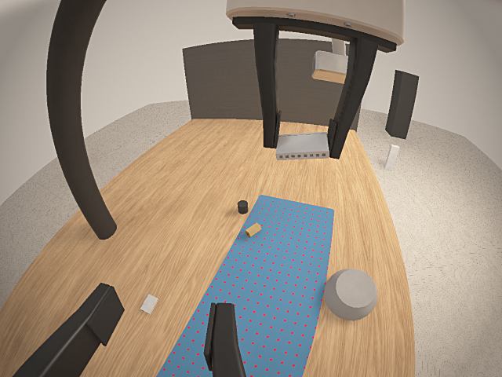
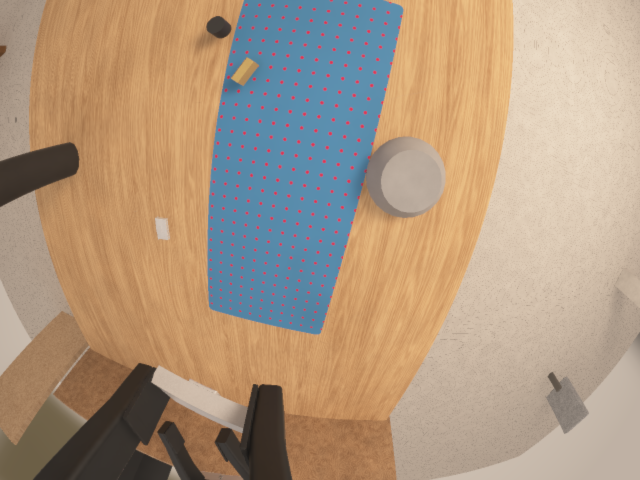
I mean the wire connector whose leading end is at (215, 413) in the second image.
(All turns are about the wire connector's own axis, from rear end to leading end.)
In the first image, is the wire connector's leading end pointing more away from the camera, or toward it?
Toward

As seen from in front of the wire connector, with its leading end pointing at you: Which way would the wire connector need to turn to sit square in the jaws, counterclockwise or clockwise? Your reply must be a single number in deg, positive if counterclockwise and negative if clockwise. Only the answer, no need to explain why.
-15
